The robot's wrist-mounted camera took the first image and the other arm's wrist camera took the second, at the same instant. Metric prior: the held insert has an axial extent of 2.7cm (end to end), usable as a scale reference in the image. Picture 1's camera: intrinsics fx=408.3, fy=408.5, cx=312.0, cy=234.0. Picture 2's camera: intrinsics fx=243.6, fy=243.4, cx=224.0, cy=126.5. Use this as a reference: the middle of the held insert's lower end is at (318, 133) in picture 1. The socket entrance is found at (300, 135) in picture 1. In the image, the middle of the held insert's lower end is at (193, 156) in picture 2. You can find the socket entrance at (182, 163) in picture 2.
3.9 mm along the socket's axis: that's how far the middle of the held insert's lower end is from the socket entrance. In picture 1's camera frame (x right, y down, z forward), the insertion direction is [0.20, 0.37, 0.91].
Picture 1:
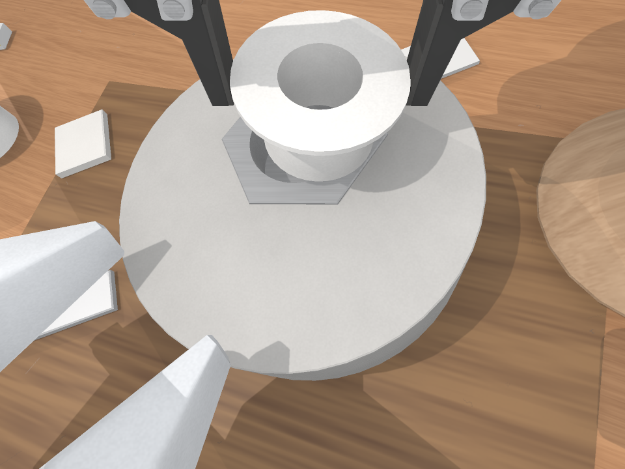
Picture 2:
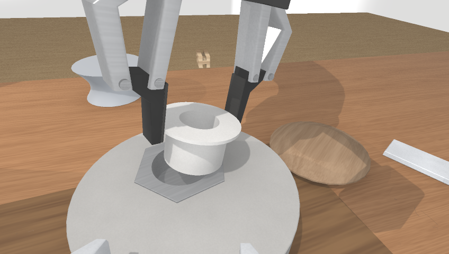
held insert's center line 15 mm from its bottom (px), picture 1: (319, 104)
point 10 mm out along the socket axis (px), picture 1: (294, 118)
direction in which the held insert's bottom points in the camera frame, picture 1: [0.00, 0.38, 0.92]
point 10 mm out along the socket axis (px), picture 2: (181, 151)
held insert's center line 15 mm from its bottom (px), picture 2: (196, 136)
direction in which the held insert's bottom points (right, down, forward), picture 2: [-0.19, 0.87, 0.45]
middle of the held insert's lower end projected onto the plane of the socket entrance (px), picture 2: (194, 160)
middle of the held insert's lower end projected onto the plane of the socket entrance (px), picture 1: (320, 139)

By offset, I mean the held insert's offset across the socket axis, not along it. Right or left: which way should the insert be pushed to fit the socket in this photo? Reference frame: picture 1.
It should be pushed to the left.

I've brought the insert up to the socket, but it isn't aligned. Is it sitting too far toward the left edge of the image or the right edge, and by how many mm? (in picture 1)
The right edge, 6.3 mm

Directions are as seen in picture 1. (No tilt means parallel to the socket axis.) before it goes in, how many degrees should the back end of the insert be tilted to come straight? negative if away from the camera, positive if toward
-3.2°

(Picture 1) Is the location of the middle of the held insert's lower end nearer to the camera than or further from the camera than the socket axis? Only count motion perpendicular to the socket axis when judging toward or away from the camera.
nearer

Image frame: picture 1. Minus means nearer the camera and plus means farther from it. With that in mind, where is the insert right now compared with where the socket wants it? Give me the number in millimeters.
-4.7 mm

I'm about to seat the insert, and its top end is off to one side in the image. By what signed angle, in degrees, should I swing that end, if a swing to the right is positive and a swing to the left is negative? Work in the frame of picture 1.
-10.8°

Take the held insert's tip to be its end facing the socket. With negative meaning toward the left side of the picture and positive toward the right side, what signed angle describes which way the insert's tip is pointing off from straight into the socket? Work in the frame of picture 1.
-10.8°
